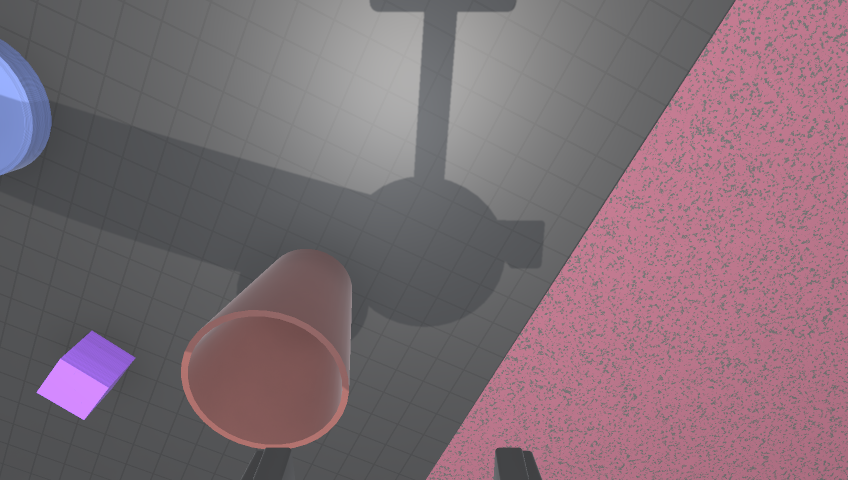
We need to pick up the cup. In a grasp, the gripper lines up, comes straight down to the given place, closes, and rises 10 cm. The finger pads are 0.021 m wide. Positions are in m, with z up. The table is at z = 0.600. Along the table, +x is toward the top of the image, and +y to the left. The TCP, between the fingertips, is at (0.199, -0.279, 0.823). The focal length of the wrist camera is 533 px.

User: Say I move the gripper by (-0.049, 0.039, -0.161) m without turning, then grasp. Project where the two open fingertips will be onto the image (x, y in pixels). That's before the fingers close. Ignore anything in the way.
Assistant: (299, 332) and (394, 332)

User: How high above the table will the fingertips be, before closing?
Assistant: 0.062 m

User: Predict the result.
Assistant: It's held firmly, and lifts cleanly.

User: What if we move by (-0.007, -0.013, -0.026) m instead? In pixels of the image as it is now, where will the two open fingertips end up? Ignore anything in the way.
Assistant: (354, 436) and (522, 436)

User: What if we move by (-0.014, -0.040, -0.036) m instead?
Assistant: (432, 430) and (590, 431)

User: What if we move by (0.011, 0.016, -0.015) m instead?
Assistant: (252, 412) and (437, 412)
